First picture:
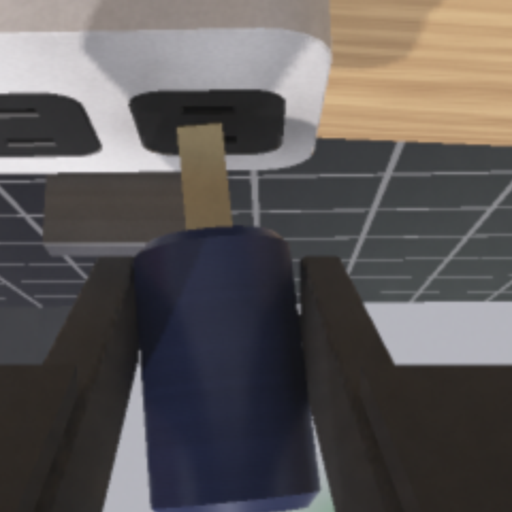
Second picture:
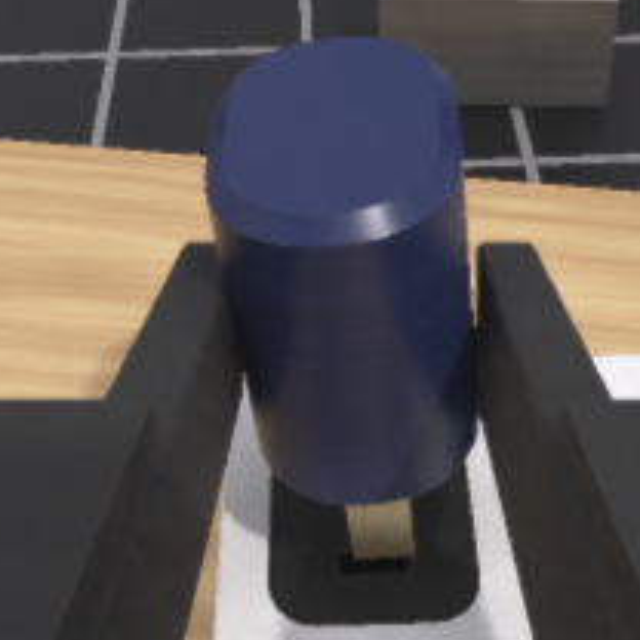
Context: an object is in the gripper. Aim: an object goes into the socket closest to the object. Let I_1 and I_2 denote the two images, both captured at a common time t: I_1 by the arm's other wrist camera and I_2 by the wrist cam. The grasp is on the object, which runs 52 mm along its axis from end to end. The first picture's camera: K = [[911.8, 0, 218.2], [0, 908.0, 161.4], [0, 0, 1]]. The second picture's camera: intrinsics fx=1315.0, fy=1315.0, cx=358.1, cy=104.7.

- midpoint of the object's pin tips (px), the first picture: (200, 140)
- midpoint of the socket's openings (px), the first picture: (209, 125)
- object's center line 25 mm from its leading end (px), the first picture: (216, 306)
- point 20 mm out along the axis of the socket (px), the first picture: (209, 255)
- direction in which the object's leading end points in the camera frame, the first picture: [-0.10, -0.94, 0.32]
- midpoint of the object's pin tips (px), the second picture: (384, 502)
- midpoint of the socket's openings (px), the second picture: (370, 510)
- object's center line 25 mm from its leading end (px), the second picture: (361, 340)
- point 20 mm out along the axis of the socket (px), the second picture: (371, 385)
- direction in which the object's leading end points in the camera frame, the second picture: [0.10, 0.81, 0.58]
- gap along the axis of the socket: 2.6 mm
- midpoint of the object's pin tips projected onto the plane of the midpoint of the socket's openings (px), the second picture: (383, 517)
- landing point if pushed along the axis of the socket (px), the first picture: (200, 123)
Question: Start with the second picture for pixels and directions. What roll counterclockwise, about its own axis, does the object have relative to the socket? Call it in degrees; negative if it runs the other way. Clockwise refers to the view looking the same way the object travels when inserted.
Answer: -2
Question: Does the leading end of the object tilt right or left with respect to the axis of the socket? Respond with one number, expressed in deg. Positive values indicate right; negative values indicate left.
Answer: 5
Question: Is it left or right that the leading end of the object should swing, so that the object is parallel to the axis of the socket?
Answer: left
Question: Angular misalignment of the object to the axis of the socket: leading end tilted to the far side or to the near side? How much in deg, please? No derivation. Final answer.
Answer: 0°
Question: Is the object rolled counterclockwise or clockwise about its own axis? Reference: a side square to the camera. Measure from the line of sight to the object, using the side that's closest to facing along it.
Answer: clockwise
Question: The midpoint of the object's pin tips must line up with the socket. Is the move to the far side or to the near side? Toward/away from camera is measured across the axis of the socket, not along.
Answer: far side
